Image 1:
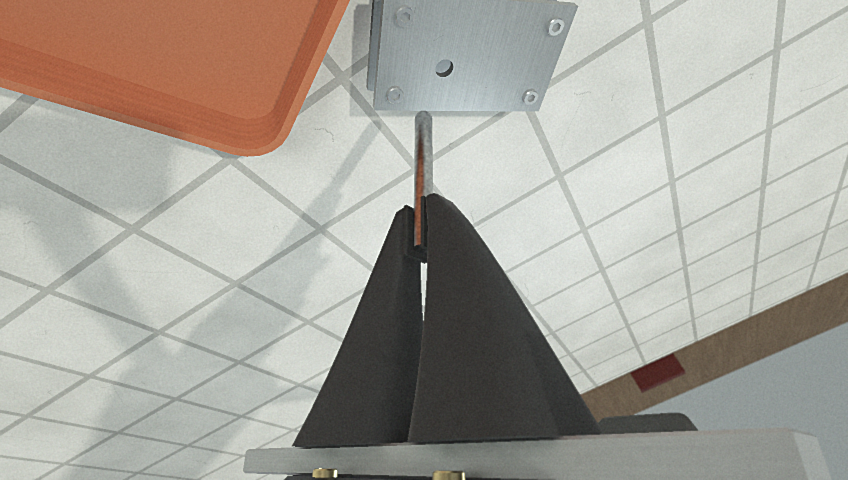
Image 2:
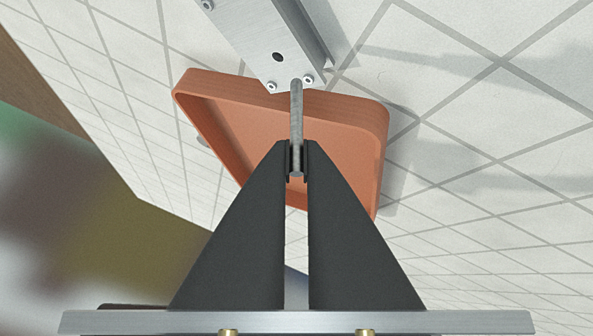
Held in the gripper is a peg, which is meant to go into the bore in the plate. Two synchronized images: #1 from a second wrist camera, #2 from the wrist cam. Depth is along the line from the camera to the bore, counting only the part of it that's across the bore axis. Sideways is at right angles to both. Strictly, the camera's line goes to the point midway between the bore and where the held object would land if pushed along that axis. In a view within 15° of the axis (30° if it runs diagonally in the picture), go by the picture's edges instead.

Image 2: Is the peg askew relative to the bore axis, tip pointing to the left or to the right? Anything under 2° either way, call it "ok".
left
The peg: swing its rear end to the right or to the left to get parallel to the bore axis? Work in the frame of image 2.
left
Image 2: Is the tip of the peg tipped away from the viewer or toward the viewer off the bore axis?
away
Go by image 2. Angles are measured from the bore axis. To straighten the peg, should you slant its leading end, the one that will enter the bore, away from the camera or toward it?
toward
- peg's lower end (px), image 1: (423, 112)
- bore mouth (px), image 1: (444, 68)
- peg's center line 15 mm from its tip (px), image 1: (423, 156)
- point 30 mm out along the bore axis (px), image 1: (478, 127)
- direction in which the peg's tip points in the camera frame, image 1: [0.00, -0.90, 0.44]
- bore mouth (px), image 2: (277, 57)
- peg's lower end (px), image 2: (296, 79)
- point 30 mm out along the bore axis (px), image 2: (247, 112)
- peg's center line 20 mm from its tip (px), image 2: (296, 120)
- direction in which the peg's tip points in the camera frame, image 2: [0.00, -0.90, 0.44]
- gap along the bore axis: 8.0 mm
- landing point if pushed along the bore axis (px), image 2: (303, 65)
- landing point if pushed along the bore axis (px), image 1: (416, 98)
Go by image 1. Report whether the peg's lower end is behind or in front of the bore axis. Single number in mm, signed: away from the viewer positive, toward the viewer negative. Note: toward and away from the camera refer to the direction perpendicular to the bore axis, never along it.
3.9
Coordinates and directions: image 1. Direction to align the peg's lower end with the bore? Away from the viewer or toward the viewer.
toward
